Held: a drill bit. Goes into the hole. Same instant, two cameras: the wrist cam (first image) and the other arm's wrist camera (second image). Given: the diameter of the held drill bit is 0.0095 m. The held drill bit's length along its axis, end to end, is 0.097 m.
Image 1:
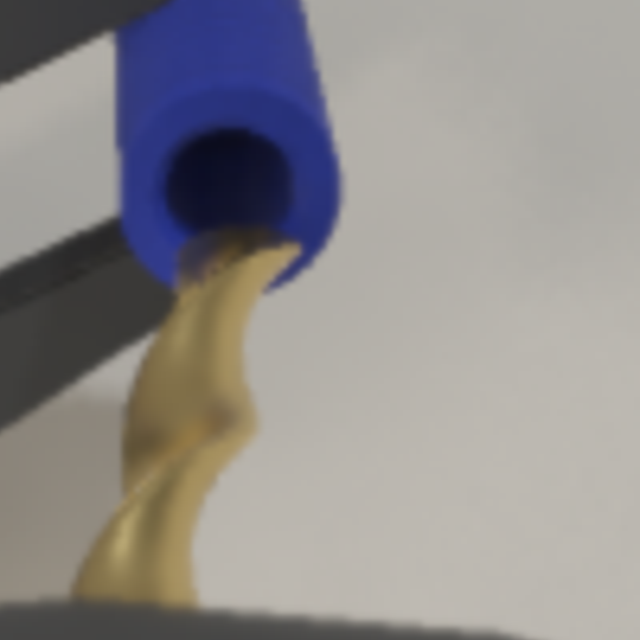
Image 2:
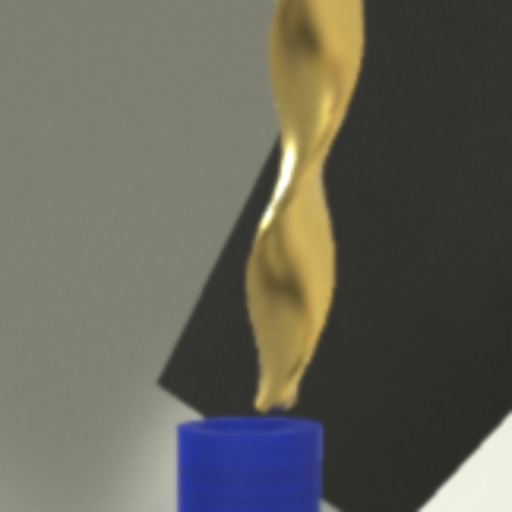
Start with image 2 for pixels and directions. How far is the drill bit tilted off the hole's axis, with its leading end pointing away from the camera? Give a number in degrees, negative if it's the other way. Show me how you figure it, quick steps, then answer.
If it were straight, the drill bit would be seen about 84° from end-on
It's seen about 70° from end-on
Its back end leans 84 - 70 = 14° nearer to the camera, so its leading end points further from the camera
So: +14

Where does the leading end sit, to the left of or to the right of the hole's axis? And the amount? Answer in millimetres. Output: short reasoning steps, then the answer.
Leading end at (276, 399), hole at (248, 425)
Gap along the axis ≈ 3.1 mm
Pushed straight in, it lands at (276, 426)
Its miss has a component of 27.8 px to the right
Scale that way ≈ 8.7 px/mm
Offset = 27.8 / 8.7 = 3.2 mm
So: 3.2 mm right

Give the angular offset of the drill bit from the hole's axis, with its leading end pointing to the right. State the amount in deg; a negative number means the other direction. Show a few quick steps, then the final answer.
Leading end at (276, 399)
30 mm back along its center line: (306, 123)
If it were straight, that would be at (277, 118)
The difference has a component of 27.7 px to the right
At about 9.49 px/mm, that's 27.7 / 9.49 = 2.9 mm
Its back end leans asin(2.9 / 30) = 6° that way, so its leading end points to the left
So: -6
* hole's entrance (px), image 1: (230, 195)
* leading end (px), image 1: (238, 251)
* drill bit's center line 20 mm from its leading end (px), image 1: (196, 404)
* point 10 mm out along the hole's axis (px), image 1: (236, 242)
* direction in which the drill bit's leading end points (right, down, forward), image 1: [0.22, -0.66, 0.72]
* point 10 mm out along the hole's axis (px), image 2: (248, 336)
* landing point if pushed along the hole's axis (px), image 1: (236, 236)

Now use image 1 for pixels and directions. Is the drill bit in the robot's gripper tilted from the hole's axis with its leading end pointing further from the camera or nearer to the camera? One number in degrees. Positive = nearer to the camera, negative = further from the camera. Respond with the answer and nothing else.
+10

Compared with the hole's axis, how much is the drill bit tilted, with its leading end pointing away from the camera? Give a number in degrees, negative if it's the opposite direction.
-10
